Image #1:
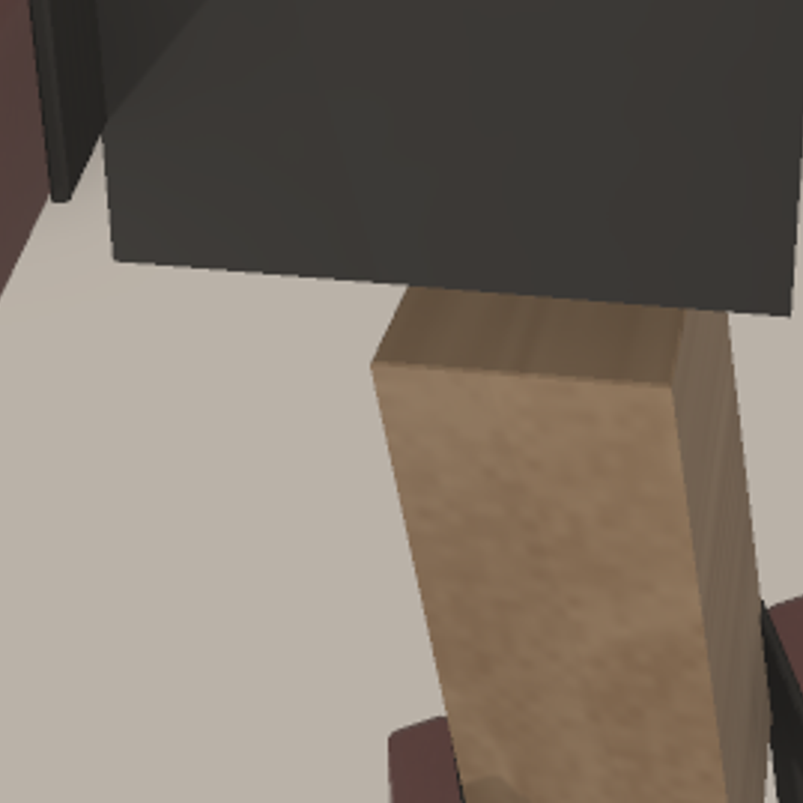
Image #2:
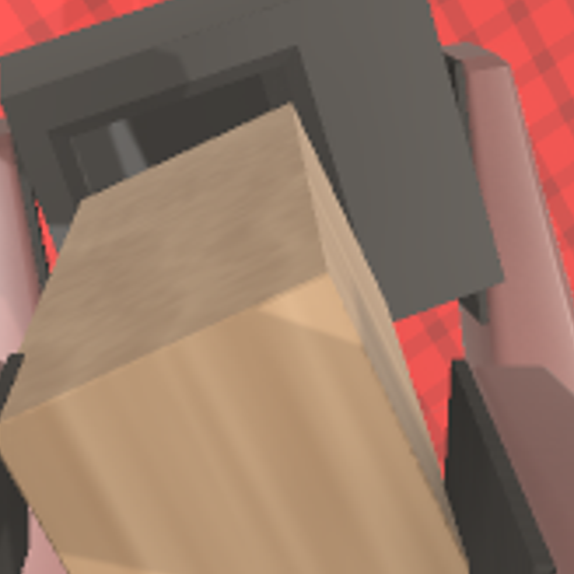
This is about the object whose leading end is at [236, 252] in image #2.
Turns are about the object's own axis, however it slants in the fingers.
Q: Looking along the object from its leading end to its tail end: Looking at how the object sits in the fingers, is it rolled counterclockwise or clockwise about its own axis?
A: clockwise
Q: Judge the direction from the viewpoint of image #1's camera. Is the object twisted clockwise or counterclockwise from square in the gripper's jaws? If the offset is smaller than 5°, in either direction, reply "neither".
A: clockwise
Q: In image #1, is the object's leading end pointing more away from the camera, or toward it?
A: toward
